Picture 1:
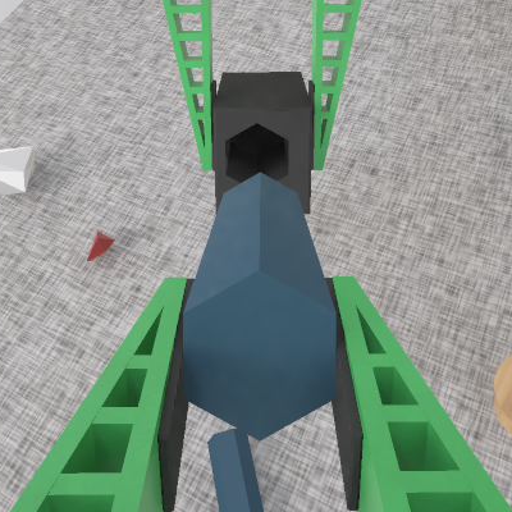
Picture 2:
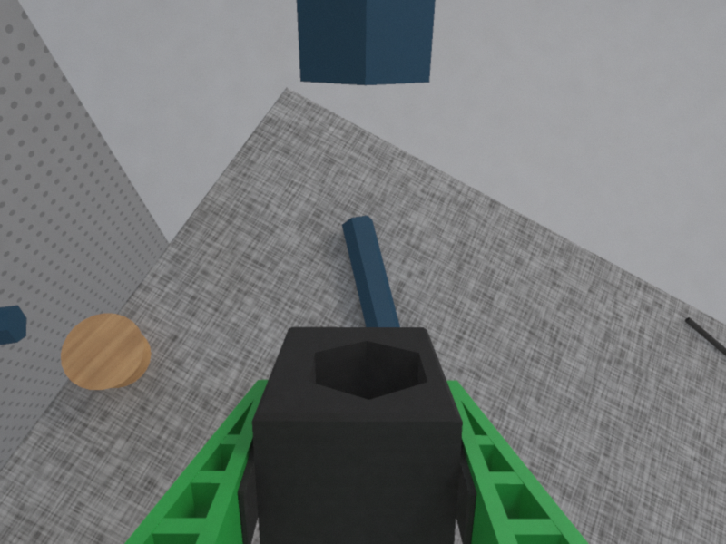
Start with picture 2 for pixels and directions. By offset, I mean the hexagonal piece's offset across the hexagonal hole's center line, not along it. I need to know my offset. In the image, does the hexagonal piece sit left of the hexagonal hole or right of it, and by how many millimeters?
Left of it, 1.1 mm
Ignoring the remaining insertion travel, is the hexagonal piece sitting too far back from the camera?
No.
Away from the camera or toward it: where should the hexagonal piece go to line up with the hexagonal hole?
Away from it
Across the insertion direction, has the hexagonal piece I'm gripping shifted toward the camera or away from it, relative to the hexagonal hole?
It has shifted toward the camera.
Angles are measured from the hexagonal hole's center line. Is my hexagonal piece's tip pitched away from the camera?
Yes.
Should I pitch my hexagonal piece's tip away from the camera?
No.
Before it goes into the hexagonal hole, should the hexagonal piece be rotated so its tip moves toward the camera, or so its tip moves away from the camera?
It should be rotated so its tip moves toward the camera.
